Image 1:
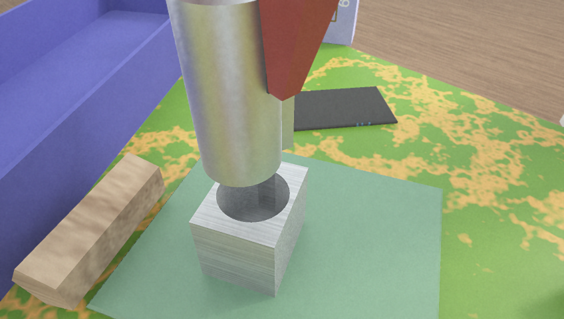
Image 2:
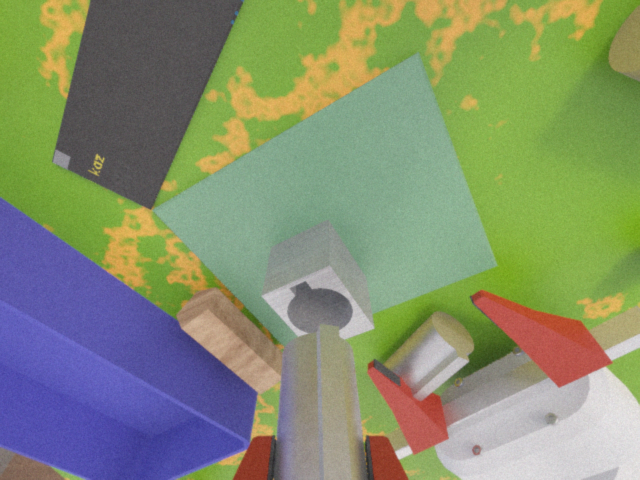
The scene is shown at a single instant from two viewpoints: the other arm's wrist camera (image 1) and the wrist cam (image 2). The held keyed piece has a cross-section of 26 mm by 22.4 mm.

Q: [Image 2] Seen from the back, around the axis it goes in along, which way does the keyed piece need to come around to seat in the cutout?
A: Counterclockwise
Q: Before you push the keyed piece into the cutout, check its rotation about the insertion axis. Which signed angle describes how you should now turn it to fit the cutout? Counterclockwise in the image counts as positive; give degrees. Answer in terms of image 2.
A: +43.1°
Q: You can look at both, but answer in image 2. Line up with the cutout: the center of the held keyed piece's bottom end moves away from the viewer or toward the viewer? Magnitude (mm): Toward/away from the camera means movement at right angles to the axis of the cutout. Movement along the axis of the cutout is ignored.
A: 2.4 mm toward
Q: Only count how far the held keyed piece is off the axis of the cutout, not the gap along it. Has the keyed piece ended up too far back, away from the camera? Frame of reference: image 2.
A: Yes
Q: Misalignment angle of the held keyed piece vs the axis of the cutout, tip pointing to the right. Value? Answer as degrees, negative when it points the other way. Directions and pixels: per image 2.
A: -1.4
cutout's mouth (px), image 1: (253, 192)
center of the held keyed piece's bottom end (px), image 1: (242, 157)
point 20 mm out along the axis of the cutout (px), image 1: (249, 144)
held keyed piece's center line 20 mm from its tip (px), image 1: (235, 98)
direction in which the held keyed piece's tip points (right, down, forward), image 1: [0.00, 0.71, 0.70]
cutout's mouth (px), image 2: (320, 312)
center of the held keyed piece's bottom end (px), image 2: (317, 355)
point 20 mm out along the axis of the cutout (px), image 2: (319, 361)
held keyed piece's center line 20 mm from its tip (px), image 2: (319, 418)
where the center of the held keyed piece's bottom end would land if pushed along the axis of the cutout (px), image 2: (318, 317)
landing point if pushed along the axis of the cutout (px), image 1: (245, 195)
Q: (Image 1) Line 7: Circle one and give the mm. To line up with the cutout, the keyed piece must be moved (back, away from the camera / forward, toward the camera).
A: Back, away from the camera, 0.8 mm
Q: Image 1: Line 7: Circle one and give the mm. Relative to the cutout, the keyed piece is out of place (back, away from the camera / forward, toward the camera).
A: Forward, toward the camera, 0.8 mm
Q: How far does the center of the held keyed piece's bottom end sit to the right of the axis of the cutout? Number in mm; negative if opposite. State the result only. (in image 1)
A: -2.4
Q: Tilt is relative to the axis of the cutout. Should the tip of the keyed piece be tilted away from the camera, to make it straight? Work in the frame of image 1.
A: No
